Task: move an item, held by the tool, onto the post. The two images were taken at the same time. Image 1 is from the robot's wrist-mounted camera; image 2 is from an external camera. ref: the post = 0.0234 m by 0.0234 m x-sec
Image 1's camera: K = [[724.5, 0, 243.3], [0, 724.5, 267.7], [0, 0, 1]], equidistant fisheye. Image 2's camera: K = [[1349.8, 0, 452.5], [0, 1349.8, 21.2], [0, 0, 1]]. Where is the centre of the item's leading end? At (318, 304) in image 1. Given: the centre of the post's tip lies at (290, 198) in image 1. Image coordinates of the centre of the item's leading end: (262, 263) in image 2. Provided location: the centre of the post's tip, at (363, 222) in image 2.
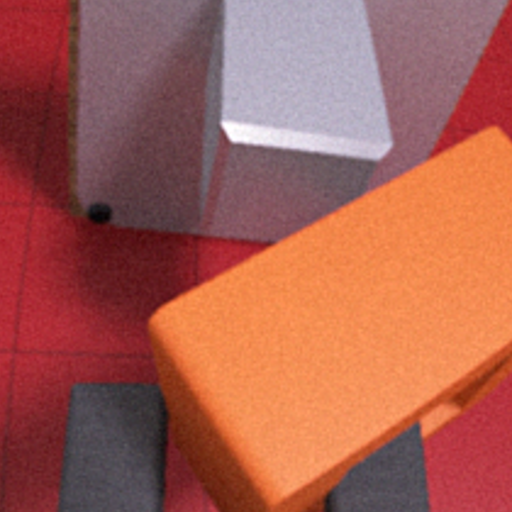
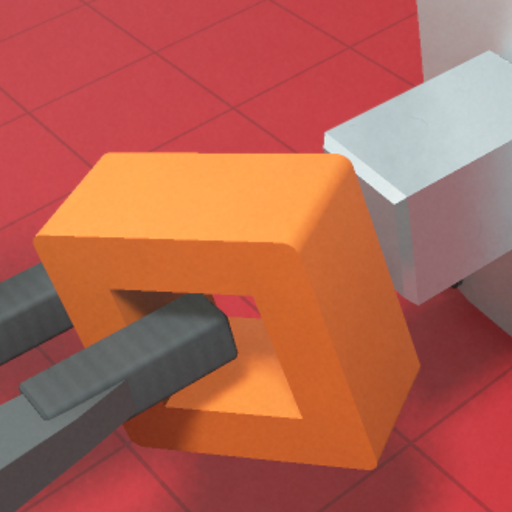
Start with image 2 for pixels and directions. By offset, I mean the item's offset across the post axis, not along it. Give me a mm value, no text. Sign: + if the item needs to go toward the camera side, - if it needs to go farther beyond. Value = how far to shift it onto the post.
-4.3
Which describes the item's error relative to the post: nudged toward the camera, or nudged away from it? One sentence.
It's nudged toward the camera.
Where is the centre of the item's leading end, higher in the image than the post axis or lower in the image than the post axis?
higher
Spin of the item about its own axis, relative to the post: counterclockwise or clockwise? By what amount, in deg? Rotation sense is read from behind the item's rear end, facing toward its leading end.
counterclockwise, 10°
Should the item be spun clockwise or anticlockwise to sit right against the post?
clockwise
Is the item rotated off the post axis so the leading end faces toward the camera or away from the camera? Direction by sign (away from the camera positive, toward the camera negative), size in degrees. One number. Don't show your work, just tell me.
25
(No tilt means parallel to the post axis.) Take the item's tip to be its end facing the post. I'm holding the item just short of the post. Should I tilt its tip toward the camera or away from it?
Toward the camera.
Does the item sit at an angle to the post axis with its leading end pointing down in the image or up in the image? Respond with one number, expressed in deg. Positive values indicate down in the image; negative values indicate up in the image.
-23
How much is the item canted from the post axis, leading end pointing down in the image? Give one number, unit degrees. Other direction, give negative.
-23
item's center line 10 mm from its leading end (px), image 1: (366, 368)
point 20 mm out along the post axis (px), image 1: (296, 319)
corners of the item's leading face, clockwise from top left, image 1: (143, 314), (500, 119), (411, 297), (173, 443)
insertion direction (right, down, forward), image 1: [0.00, -0.82, 0.57]
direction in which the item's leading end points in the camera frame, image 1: [-0.54, -0.75, 0.39]
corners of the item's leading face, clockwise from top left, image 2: (98, 151), (349, 152), (423, 372), (190, 356)
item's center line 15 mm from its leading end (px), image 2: (220, 330)
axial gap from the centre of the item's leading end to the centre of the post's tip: 20.3 mm
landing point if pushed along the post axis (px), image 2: (367, 206)
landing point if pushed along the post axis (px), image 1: (309, 179)
